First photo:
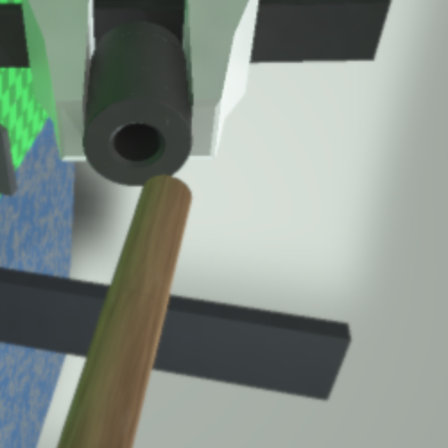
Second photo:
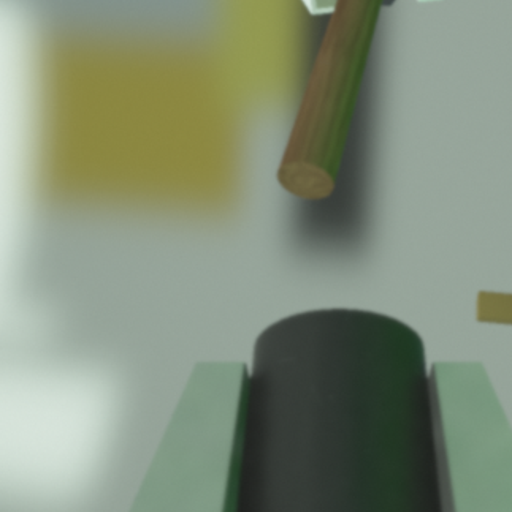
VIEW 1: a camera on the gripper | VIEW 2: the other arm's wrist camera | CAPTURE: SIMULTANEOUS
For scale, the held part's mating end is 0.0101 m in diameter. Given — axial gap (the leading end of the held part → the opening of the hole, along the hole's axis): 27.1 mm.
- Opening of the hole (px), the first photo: (137, 145)
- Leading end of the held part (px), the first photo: (166, 196)
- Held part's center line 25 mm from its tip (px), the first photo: (141, 285)
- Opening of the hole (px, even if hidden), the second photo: (339, 349)
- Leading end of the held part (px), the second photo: (305, 181)
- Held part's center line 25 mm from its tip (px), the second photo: (334, 85)
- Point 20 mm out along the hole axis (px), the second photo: (339, 242)
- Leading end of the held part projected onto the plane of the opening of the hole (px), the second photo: (297, 323)
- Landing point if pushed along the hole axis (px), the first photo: (163, 115)
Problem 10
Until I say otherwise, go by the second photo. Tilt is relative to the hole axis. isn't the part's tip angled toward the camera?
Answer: no
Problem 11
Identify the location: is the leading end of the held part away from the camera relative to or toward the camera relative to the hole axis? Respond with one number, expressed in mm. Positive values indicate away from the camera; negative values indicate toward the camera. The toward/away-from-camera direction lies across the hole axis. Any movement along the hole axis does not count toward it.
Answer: -7.9
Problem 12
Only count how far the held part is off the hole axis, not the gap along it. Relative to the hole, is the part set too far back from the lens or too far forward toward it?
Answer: Too far forward toward the lens, 7.9 mm.
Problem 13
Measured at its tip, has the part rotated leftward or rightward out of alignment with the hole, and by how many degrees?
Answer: Leftward, 11°
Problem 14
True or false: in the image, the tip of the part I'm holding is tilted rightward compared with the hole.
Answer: False
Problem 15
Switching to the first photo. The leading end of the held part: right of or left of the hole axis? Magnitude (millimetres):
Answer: 6.1 mm right
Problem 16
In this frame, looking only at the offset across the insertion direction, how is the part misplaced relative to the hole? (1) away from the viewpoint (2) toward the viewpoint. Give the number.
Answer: 2
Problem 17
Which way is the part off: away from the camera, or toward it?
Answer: toward
